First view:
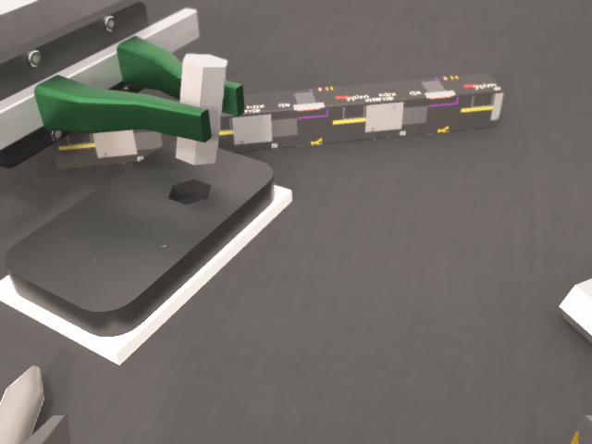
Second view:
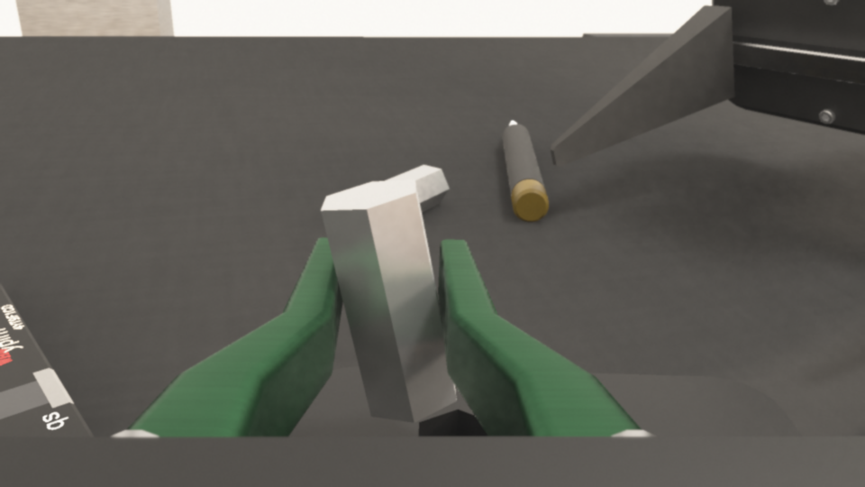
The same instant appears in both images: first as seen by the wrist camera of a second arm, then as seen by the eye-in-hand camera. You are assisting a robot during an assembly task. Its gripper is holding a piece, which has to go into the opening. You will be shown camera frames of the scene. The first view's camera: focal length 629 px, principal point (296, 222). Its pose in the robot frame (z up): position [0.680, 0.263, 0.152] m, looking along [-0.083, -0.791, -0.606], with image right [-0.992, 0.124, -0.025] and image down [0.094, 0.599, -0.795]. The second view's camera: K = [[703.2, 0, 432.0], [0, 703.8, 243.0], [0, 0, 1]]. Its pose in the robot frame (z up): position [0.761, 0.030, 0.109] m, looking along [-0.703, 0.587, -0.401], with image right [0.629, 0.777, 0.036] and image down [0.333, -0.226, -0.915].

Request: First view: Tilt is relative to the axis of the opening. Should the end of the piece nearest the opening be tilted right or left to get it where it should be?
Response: right
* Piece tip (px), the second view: (413, 395)
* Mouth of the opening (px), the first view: (189, 191)
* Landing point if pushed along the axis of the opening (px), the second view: (412, 444)
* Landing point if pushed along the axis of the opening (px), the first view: (200, 179)
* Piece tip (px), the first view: (196, 155)
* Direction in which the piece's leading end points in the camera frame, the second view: [0.18, 0.93, 0.32]
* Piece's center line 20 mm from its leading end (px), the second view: (386, 272)
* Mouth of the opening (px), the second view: (459, 438)
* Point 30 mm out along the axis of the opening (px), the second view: (470, 265)
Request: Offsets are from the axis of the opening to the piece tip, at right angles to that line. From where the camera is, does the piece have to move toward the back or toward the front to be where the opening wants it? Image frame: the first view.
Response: front
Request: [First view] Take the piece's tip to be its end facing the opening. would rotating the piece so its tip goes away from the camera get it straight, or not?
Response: yes
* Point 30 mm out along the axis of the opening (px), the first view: (177, 108)
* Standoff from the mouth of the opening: 9.1 mm
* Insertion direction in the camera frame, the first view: [0.02, 0.80, 0.61]
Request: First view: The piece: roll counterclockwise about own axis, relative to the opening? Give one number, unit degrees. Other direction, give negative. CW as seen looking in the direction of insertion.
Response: +2
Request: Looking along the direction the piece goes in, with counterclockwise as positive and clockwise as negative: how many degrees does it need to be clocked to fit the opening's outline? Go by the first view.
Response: -2°
